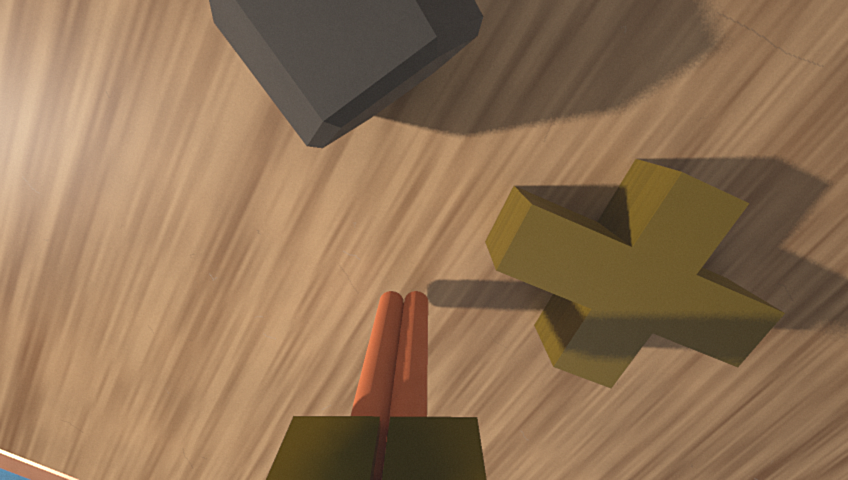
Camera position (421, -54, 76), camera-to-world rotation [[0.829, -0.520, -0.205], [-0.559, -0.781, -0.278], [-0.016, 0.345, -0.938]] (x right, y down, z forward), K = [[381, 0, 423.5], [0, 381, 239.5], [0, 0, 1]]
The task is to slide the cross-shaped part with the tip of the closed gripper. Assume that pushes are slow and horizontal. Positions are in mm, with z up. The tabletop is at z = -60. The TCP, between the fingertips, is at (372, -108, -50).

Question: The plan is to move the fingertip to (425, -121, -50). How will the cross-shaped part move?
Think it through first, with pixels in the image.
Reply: The push goes from (404, 304) to (545, 258).
In the image, it goes mostly right.
The center of mass is at (623, 274). Projected to the push's height, it's at (619, 270).
The push's line passes above the center of mass.
Pushing right, above the center of mass, turns it clockwise.
Answer: It slides, and turns clockwise by about 15° (seen from above).

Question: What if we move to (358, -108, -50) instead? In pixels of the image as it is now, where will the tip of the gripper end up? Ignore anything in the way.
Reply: (372, 323)

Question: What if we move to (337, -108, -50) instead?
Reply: (331, 347)

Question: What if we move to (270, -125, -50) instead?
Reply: (236, 444)
